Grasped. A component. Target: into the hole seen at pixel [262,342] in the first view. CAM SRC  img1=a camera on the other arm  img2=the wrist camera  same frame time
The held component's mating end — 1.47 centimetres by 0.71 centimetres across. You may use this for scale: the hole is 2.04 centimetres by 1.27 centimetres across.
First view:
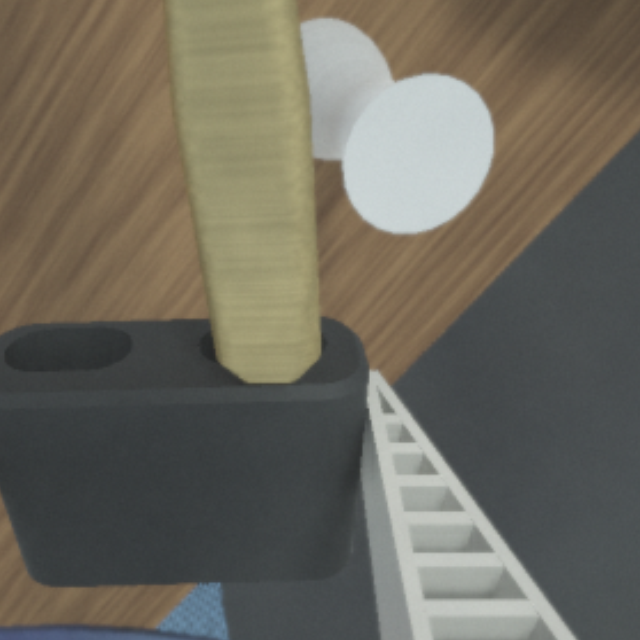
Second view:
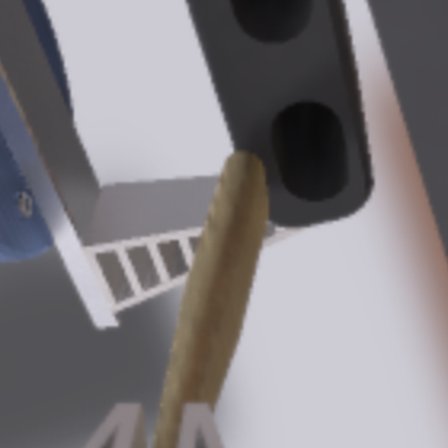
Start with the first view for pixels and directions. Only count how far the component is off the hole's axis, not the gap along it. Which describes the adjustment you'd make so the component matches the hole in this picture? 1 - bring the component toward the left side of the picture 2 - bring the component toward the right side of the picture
1
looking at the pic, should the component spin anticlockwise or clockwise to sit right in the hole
anticlockwise
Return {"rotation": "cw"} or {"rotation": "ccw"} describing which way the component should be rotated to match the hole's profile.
{"rotation": "ccw"}
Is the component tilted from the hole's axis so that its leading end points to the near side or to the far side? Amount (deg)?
far side, 7 degrees
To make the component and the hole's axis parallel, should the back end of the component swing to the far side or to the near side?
far side
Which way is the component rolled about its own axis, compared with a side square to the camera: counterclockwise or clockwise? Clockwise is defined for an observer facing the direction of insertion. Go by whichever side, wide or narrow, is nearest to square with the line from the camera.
clockwise
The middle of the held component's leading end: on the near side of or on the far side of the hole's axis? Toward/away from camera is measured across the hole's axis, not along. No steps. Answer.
near side
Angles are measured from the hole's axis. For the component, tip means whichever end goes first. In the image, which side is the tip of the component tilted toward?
Right
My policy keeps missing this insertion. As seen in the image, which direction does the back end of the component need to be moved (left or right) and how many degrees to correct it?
Right, 4 degrees
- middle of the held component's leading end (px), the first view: (270, 373)
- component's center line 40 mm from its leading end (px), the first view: (238, 85)
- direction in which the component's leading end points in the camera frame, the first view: [0.10, 0.74, 0.66]
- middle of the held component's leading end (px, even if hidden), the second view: (250, 177)
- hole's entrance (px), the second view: (311, 153)
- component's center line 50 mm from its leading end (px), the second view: (198, 363)
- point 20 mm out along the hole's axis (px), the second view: (315, 221)
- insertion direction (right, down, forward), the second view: [-0.03, -0.74, 0.67]
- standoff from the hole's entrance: 2.0 mm
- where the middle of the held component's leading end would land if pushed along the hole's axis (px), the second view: (250, 171)
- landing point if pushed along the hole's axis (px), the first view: (270, 384)
